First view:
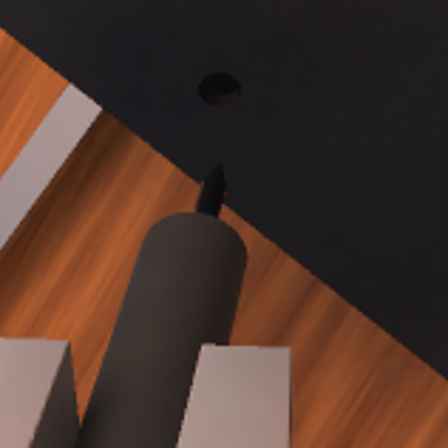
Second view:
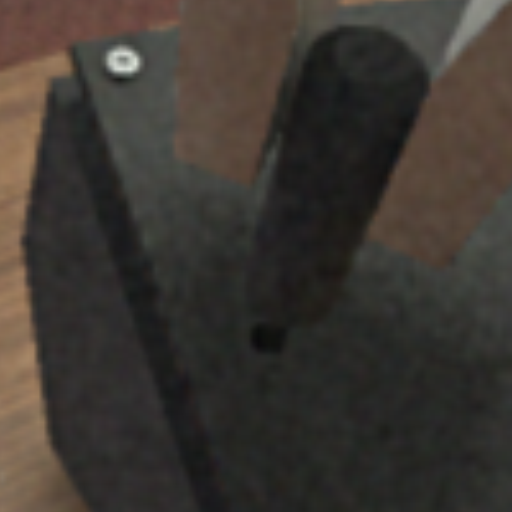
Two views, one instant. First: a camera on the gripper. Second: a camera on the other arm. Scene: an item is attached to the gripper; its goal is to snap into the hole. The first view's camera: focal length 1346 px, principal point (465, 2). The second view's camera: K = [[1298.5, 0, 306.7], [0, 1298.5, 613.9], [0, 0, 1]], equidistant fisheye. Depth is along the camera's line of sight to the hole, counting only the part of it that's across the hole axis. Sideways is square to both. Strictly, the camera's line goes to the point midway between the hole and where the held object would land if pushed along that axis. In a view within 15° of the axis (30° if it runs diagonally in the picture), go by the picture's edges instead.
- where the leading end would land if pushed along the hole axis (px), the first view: (222, 130)
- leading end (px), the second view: (265, 354)
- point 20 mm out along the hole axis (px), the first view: (209, 202)

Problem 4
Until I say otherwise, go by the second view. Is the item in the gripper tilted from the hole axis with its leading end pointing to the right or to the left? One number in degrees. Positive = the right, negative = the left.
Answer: 6

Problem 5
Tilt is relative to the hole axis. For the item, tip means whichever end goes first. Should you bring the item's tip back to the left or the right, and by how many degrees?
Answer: The left, 6°

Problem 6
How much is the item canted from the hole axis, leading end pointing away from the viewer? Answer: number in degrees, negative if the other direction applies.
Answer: -1

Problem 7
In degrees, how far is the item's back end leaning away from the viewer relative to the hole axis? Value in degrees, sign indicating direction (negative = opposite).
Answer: 1
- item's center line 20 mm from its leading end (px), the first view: (186, 282)
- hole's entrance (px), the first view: (219, 89)

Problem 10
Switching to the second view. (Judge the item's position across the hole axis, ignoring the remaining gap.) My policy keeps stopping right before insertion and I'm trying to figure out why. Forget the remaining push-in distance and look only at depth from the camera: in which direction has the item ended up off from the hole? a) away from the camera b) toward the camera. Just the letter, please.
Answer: b
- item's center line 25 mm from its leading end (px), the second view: (307, 236)
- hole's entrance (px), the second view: (268, 338)
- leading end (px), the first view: (219, 164)
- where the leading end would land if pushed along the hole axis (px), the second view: (252, 375)

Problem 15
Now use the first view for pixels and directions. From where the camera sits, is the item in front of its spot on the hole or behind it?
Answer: behind

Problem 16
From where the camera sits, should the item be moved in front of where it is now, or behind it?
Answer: in front
